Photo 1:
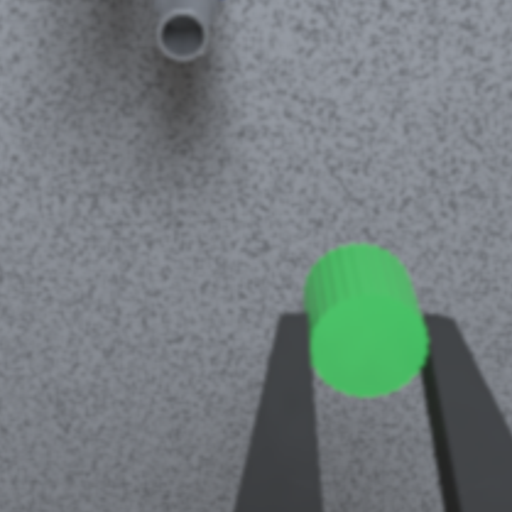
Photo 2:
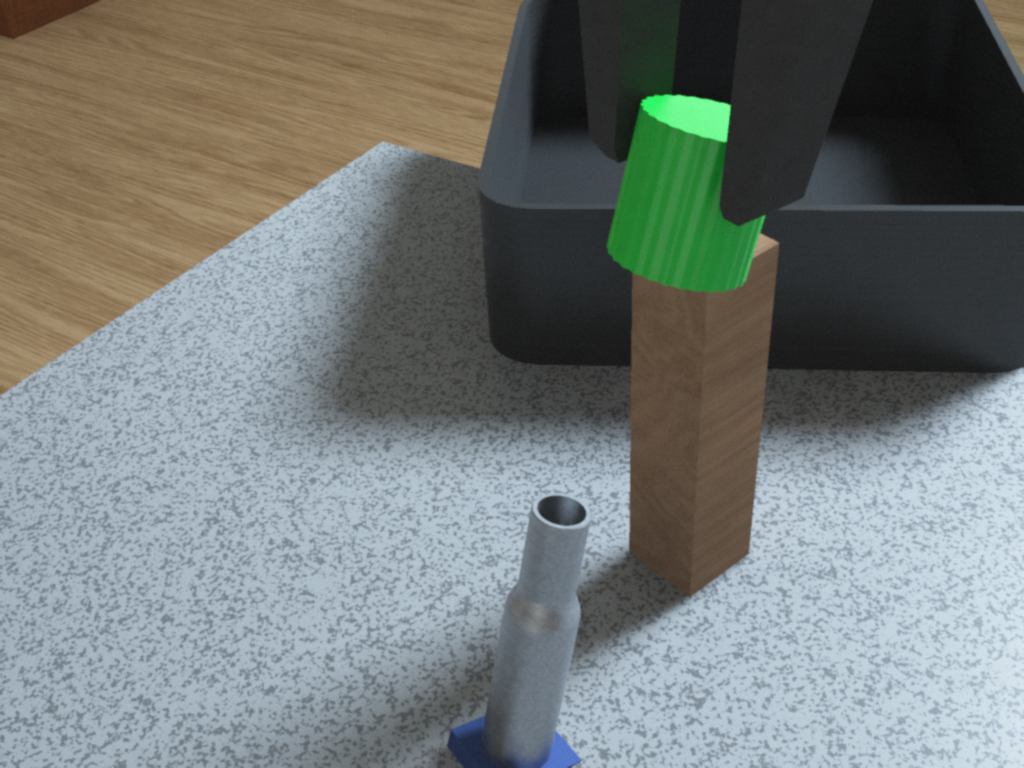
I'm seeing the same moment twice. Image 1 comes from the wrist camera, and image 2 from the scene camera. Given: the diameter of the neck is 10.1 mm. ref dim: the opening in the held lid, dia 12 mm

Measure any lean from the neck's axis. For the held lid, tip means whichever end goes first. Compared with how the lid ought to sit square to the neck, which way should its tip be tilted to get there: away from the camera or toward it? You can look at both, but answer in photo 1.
Toward it

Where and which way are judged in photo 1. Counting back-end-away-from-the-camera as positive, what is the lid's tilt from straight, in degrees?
-3.9 degrees

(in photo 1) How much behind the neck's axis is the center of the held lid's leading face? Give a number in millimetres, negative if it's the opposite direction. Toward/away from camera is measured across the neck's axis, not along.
22.0

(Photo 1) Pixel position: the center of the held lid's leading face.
[357, 292]

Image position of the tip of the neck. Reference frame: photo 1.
[182, 35]

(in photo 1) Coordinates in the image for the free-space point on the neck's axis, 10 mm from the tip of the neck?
[181, 53]

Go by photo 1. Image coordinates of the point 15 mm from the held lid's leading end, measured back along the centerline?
[367, 339]

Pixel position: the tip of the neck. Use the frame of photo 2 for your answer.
[561, 510]

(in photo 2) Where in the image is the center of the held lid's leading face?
[676, 261]

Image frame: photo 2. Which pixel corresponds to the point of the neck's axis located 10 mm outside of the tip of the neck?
[571, 460]

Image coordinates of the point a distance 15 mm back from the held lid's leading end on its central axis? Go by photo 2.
[709, 137]

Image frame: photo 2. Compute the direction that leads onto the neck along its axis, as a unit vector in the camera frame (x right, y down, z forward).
[-0.13, 0.85, 0.51]

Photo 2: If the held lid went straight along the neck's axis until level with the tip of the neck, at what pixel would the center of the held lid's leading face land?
[587, 658]

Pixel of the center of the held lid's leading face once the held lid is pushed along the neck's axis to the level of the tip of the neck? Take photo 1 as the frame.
[327, 133]

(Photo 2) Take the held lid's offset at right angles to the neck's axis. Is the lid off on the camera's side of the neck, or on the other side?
the camera's side
